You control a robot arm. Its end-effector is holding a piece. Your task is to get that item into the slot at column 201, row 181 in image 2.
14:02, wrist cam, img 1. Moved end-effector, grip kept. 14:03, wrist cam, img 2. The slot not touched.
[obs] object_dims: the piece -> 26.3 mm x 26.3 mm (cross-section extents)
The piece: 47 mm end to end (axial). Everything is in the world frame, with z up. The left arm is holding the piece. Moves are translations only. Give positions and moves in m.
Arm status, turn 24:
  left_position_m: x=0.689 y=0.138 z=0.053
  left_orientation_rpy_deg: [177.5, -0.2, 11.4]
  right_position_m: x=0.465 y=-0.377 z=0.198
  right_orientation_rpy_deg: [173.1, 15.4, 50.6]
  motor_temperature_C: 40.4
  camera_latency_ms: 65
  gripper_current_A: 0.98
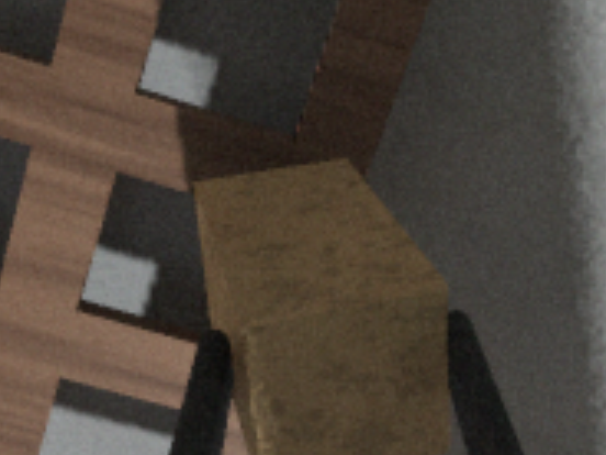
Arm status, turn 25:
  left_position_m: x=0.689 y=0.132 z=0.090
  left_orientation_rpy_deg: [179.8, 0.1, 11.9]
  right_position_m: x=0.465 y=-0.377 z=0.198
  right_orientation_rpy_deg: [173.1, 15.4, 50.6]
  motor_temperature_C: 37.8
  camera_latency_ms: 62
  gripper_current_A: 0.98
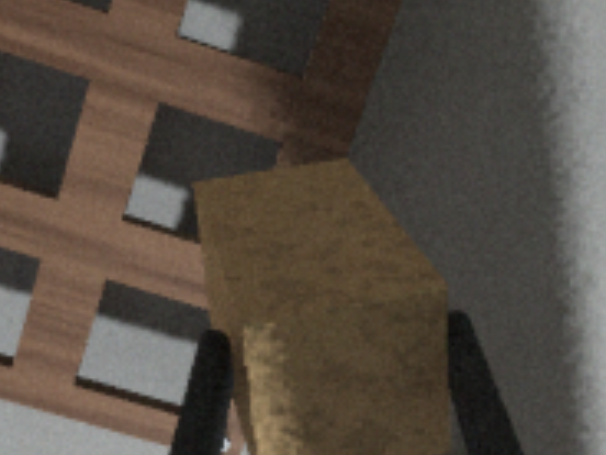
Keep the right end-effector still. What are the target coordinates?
x=0.465 y=-0.377 z=0.198
